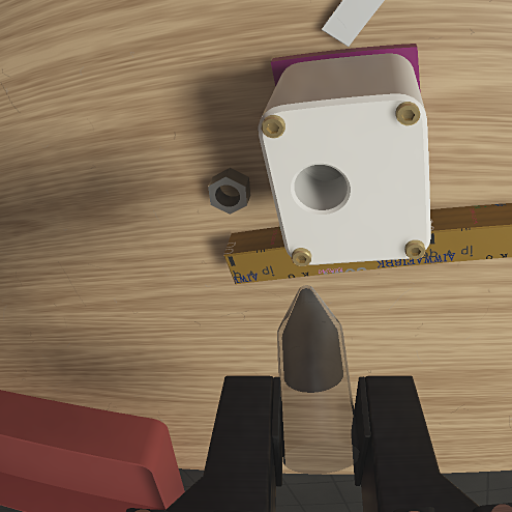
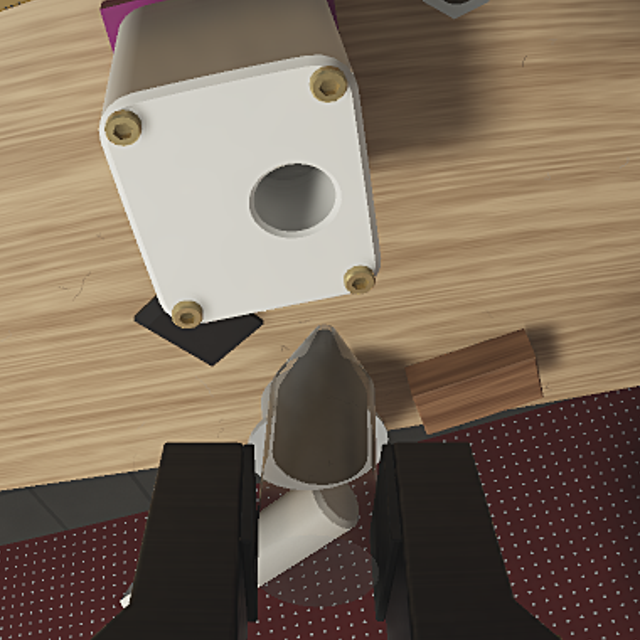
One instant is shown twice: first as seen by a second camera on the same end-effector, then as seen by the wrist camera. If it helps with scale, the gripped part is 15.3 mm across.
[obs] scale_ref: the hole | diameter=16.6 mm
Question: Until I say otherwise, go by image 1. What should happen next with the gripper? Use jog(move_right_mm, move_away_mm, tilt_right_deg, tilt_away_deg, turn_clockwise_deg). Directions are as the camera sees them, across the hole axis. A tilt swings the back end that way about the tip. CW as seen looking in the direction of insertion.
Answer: jog(-0.1, -4.0, -9, -4, 0)
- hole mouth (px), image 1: (320, 189)
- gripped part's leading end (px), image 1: (306, 290)
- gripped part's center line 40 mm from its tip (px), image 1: (319, 434)
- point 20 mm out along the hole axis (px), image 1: (315, 225)
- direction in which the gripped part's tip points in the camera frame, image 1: [-0.10, -0.77, 0.63]
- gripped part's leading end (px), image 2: (324, 333)
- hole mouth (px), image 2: (295, 201)
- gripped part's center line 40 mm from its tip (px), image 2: (316, 537)
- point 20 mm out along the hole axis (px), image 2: (306, 263)
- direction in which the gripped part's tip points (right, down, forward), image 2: [0.02, -0.66, 0.75]
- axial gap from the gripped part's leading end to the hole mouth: 4.27 cm
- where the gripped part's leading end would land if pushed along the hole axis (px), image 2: (296, 184)
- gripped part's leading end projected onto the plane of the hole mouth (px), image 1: (319, 200)
